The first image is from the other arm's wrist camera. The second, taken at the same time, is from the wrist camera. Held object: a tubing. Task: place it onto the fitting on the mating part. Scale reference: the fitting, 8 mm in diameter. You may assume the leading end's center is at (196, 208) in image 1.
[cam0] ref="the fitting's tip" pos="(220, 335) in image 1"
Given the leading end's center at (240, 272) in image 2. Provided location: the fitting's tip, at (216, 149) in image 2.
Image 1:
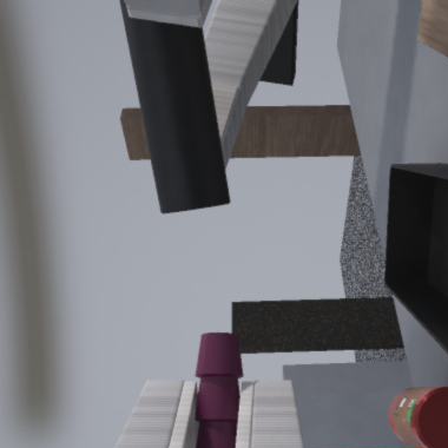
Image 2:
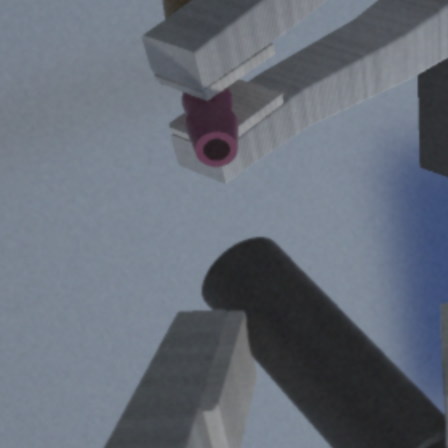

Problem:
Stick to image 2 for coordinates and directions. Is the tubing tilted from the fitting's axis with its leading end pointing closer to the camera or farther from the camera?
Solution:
closer

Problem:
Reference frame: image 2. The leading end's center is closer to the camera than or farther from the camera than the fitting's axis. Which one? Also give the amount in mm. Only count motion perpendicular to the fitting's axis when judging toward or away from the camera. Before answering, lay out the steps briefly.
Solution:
Image 2: leading end at (240, 272), fitting at (216, 149)
Image 1: leading end at (196, 208), fitting at (220, 335)
Let g be the gap along the axis, d the offset away from image 2's camera, and s the offset to the right in image 2
s ≈ 0.0 mm
In image 2 it looks 16.4 mm out along the axis: 0.56 g + 0.83 d = 16.4
In image 1 it looks 21.9 mm out along the axis: 0.98 g - 0.03 d + 0.18 s = 21.9
Solving: g = 22.5 mm, d = 4.6 mm
=> 4.6 mm farther
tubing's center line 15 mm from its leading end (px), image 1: (179, 116)
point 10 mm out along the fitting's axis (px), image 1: (221, 277)
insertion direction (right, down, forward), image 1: [0.00, 0.99, -0.15]
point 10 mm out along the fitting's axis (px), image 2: (224, 189)
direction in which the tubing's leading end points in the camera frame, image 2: [-0.67, -0.61, 0.43]
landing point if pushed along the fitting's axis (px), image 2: (221, 174)
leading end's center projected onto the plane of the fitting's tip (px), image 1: (193, 335)
